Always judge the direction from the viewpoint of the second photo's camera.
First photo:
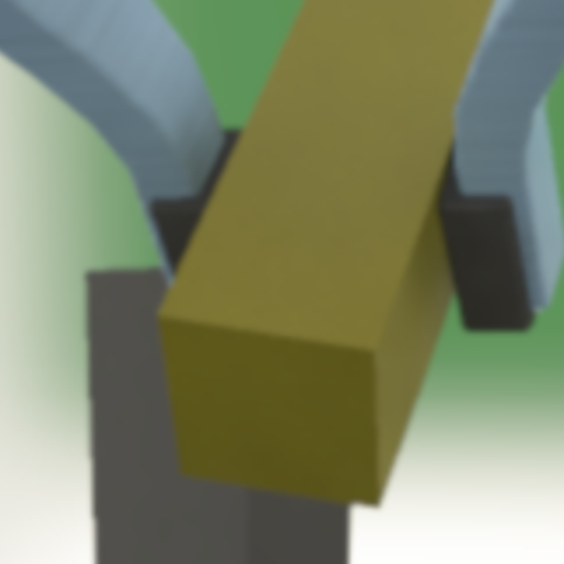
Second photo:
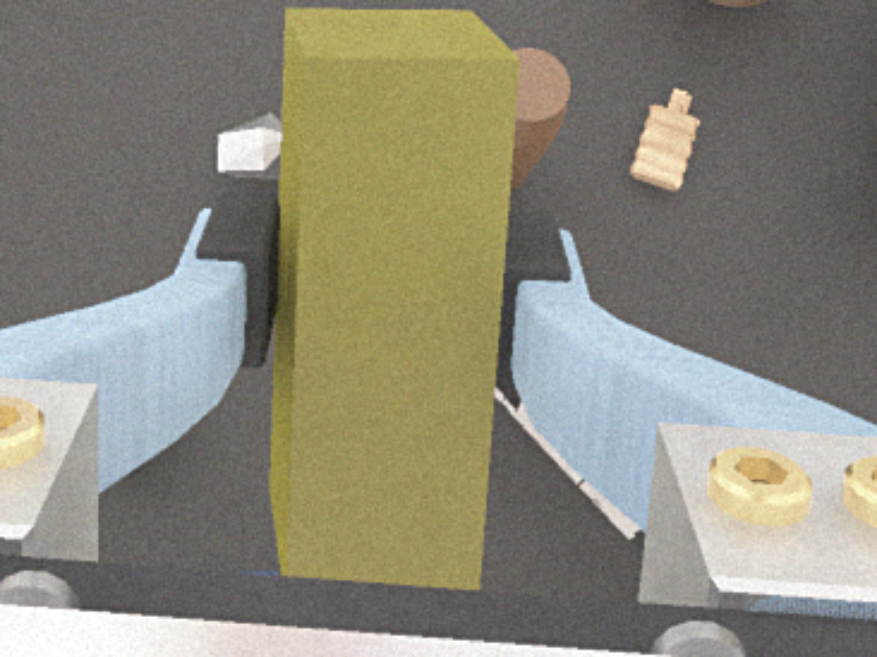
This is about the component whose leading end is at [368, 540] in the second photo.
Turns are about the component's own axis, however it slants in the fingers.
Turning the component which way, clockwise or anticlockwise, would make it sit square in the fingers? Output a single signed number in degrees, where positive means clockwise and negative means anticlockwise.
11
